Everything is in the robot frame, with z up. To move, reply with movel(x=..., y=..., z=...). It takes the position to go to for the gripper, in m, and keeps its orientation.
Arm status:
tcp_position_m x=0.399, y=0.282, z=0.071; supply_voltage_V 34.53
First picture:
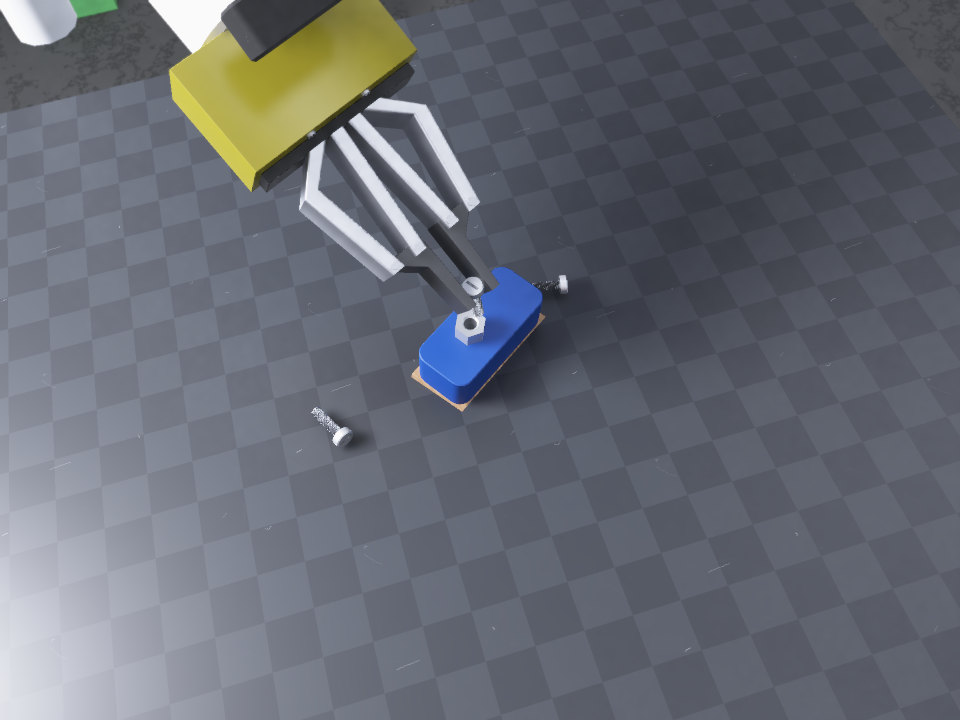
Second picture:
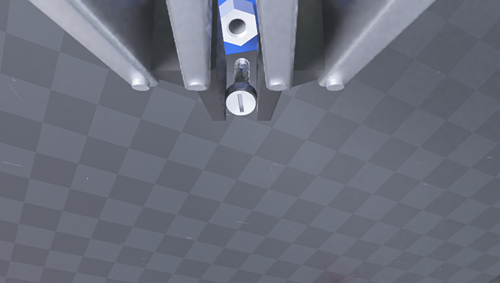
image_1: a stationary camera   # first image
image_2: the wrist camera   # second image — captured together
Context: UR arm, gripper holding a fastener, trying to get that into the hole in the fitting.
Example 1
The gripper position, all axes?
x=0.399, y=0.282, z=0.071

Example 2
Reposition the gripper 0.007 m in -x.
movel(x=0.392, y=0.282, z=0.071)
